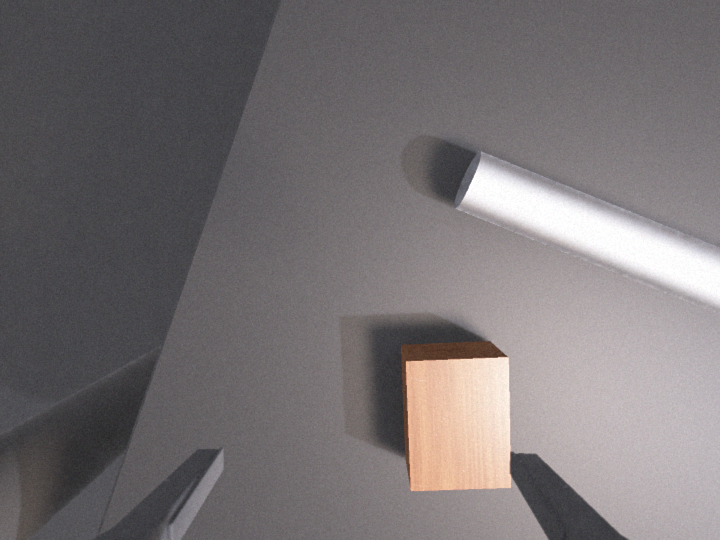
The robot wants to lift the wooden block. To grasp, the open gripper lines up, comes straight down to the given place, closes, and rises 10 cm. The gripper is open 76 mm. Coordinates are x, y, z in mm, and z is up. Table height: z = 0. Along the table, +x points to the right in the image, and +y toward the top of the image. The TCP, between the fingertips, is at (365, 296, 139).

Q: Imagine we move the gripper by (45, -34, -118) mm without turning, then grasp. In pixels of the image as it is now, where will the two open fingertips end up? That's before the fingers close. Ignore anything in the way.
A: (380, 408) and (523, 410)

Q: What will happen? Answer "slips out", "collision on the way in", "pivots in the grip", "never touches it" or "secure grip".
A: secure grip

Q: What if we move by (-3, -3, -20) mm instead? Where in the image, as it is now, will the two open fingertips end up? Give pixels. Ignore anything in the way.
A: (234, 434) and (479, 437)

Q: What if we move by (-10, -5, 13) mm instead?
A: (164, 506) and (483, 511)
